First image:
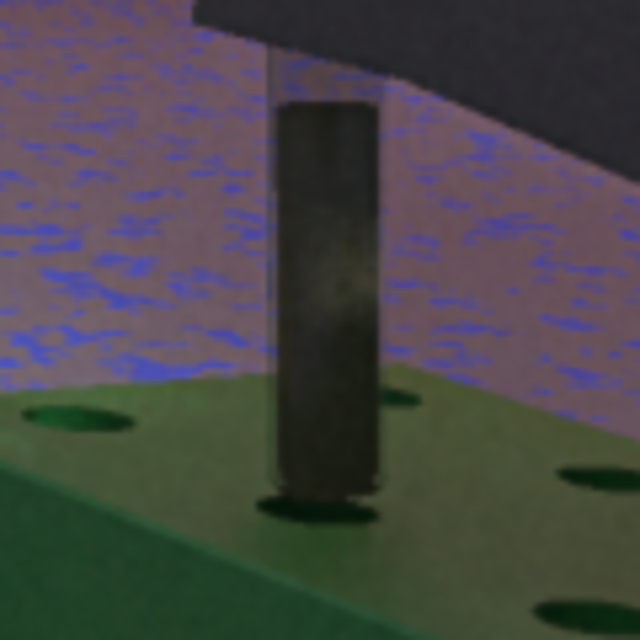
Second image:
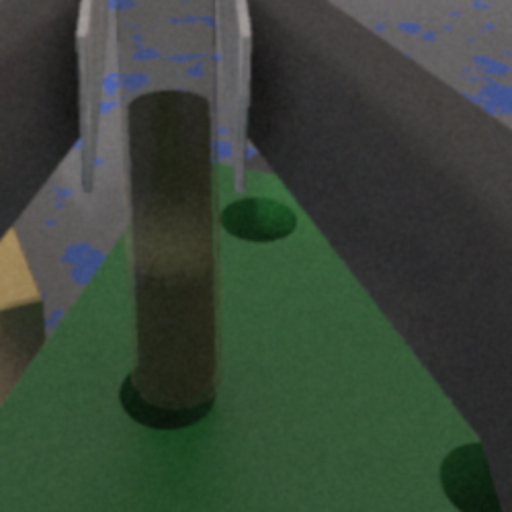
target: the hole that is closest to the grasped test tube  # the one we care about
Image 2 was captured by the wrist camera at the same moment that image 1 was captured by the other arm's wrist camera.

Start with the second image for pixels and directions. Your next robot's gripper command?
Tilt the grasped test tube's upper end 6° toward the viewer, pivoting on its lower end. Shift the grasped test tube 1.2 mm to the left. Then guide it straight in.
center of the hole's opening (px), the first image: [318, 510]
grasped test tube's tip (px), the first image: [328, 489]
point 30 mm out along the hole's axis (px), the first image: [349, 188]
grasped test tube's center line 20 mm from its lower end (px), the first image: [327, 274]
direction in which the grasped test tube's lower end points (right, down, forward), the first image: [0.00, 0.98, 0.21]
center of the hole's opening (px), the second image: [167, 393]
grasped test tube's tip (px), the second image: [177, 382]
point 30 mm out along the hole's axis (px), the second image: [164, 176]
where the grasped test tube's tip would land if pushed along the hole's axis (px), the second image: [177, 394]
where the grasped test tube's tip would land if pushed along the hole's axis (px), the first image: [326, 508]
